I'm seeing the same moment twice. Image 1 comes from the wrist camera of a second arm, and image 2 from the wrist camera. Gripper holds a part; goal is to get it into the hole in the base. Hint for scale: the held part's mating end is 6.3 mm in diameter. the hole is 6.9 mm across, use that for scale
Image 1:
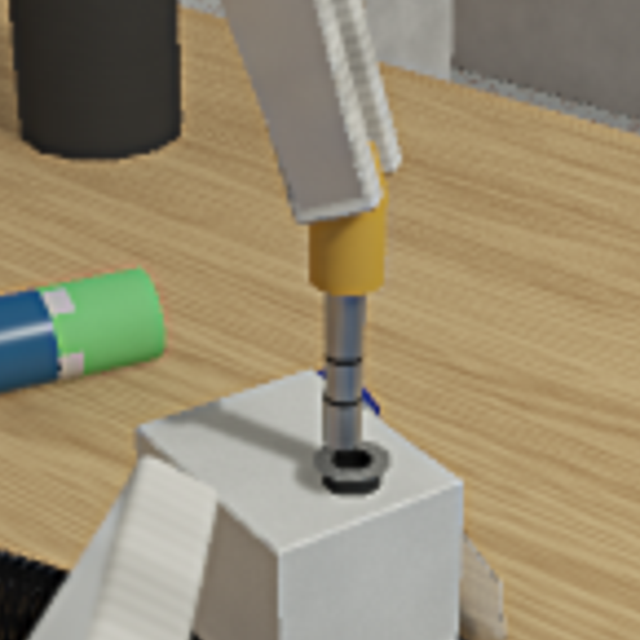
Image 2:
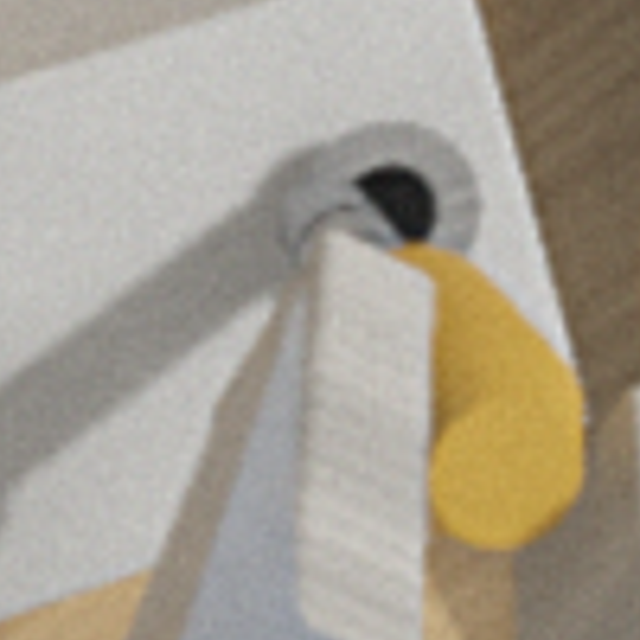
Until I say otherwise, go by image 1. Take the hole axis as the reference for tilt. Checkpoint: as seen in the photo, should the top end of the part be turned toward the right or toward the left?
left

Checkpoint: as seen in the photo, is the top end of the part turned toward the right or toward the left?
right

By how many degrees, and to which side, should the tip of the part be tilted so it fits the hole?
1.7° to the right

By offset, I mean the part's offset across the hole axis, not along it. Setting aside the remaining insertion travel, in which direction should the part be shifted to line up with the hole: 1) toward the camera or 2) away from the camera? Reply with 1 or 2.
1

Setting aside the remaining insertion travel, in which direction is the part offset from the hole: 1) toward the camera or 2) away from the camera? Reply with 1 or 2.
2

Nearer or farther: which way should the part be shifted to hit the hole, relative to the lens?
Nearer

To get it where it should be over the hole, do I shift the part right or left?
right
